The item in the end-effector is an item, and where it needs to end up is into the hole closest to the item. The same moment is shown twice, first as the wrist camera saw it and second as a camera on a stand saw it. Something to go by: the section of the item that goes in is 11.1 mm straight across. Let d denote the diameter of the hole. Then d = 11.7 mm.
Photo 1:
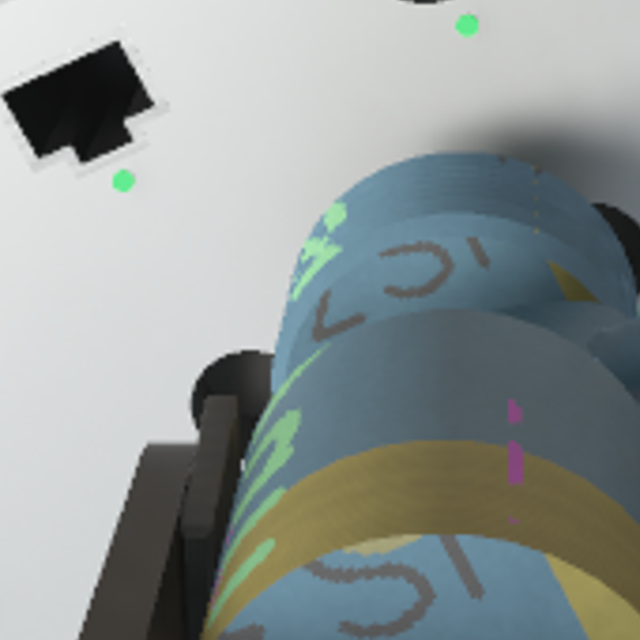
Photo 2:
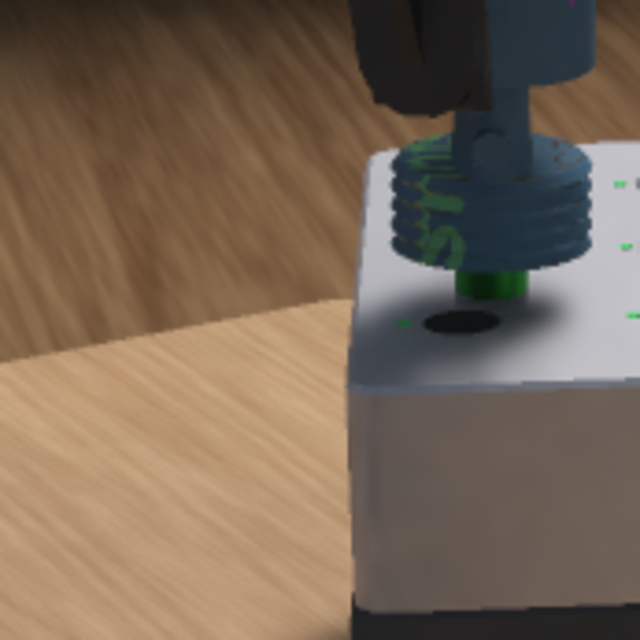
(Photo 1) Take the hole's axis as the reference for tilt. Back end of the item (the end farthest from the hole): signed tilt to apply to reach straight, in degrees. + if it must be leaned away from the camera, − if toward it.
2°
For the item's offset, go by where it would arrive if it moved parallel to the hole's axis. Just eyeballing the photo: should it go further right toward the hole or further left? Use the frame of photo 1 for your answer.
It should go further right.
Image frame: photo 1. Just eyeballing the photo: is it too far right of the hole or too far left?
It's too far left.
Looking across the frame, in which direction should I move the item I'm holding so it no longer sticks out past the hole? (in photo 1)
To the right.
